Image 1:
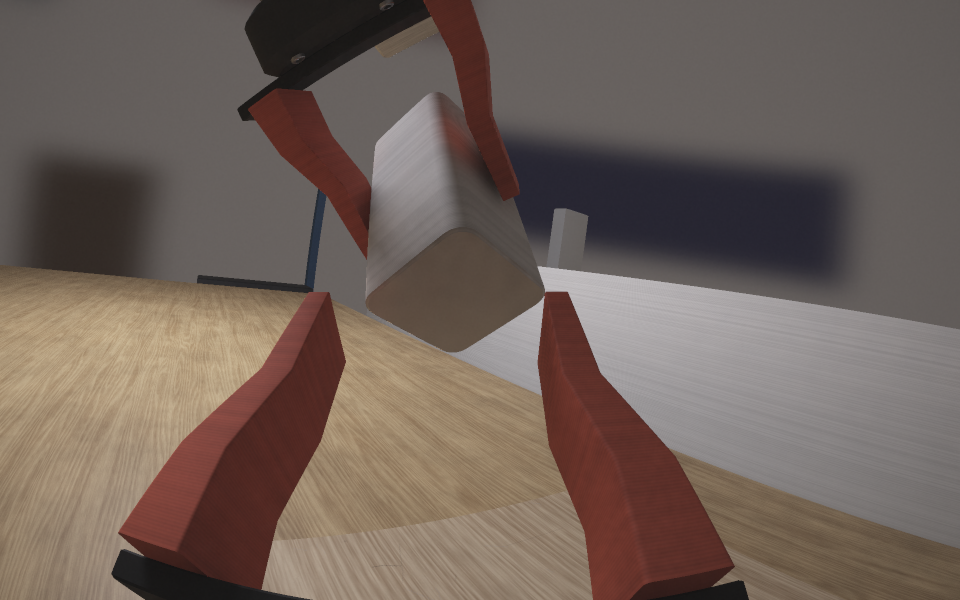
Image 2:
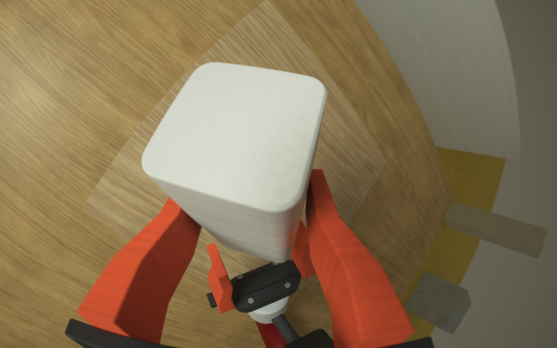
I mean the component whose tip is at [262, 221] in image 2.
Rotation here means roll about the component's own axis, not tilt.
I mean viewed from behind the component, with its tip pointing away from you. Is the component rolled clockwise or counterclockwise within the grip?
clockwise

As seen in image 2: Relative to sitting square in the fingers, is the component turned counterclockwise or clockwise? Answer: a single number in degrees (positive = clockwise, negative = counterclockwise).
15.9
